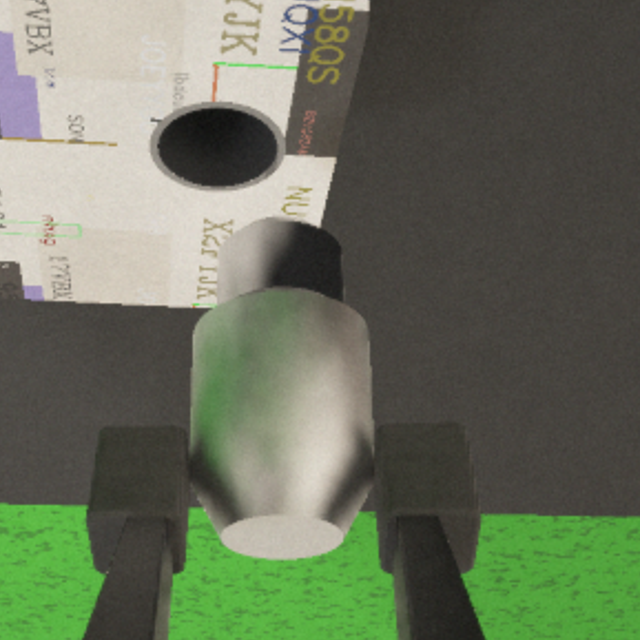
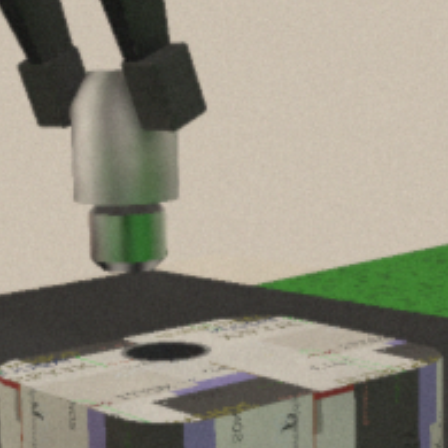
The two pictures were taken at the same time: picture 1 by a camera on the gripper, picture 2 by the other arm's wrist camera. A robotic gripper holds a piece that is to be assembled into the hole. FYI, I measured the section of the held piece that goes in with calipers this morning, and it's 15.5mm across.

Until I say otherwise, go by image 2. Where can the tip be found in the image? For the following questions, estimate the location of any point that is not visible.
(129, 268)
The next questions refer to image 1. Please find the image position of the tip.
(279, 242)
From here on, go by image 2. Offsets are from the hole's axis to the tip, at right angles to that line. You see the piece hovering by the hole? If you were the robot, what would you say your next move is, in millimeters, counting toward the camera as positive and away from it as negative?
+4.9 mm
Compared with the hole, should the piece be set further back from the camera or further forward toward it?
Further forward
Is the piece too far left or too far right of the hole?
left
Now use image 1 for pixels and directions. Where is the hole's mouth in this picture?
(217, 148)
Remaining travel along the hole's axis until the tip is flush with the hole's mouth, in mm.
16.2 mm
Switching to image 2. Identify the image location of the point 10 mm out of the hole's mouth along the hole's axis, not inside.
(164, 301)
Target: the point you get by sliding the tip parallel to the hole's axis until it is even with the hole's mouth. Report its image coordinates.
(132, 347)
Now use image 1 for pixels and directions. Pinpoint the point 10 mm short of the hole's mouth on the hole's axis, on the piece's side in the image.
(216, 210)
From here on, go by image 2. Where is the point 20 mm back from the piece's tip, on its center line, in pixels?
(125, 169)
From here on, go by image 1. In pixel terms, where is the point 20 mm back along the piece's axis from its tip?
(280, 382)
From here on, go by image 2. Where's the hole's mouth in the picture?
(165, 351)
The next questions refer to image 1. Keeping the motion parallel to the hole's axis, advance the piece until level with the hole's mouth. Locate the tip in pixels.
(279, 139)
